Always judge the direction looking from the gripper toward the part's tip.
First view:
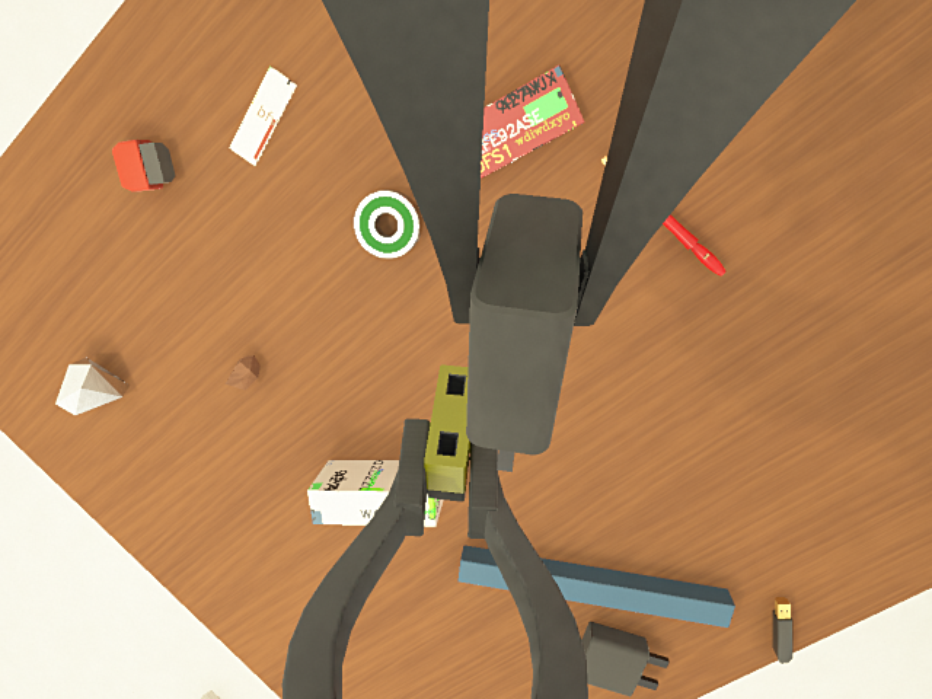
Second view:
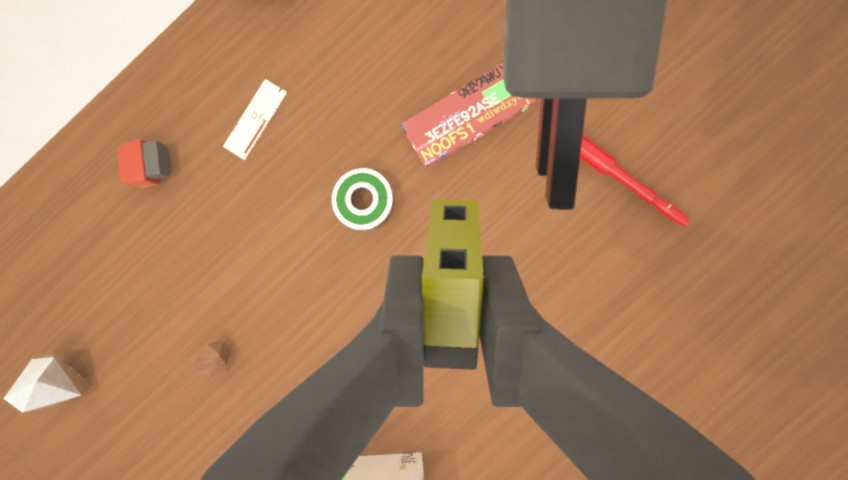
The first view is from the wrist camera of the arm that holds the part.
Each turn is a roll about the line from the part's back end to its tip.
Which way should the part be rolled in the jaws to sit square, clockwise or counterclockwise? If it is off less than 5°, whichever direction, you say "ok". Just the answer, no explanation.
counterclockwise
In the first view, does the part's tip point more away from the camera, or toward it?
away
